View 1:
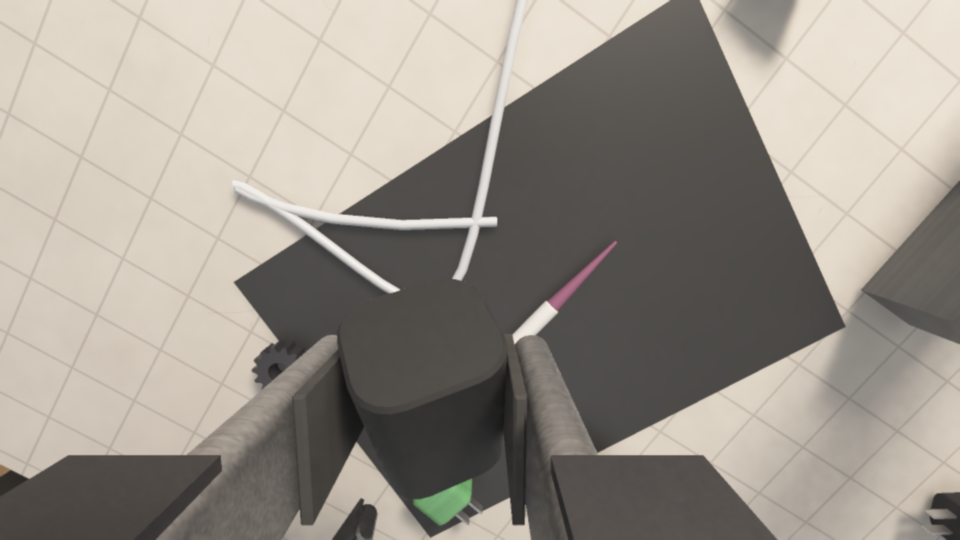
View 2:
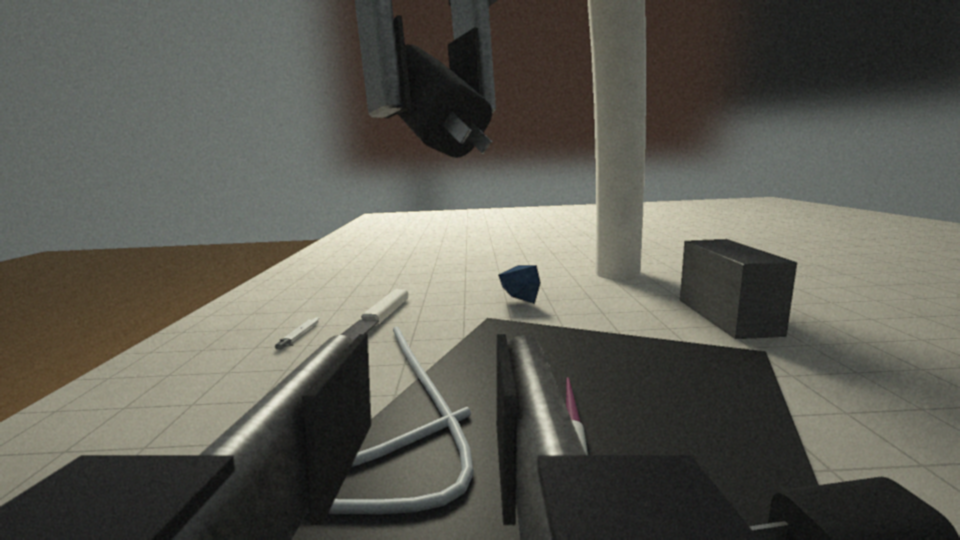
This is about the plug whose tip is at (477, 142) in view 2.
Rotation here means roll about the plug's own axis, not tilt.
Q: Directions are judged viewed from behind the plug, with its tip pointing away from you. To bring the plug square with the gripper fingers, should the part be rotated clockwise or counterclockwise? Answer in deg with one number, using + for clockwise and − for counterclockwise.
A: +22.6
